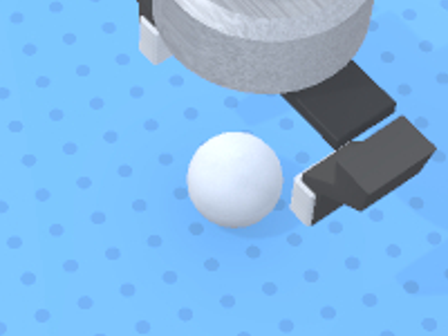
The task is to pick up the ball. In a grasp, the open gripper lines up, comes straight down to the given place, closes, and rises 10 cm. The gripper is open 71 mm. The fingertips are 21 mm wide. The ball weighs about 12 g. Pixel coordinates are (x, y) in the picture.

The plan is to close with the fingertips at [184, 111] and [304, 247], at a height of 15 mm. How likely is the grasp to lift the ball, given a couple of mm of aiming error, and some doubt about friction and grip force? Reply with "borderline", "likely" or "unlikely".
likely
